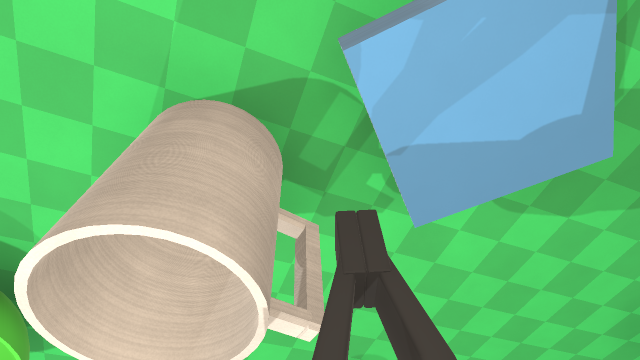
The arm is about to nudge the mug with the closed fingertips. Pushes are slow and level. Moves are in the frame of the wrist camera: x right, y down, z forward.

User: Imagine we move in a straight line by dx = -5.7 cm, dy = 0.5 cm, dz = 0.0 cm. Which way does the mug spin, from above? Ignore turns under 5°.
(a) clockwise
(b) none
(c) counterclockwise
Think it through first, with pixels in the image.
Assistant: The push goes from [354, 229] to [225, 241].
In the image, it goes mostly left.
The center of mass is at [206, 216]. Projected to the push's height, it's at [196, 243].
The push's line passes through the center of mass.
Pushing left, through the center of mass, slides it with almost no turn.
Answer: b
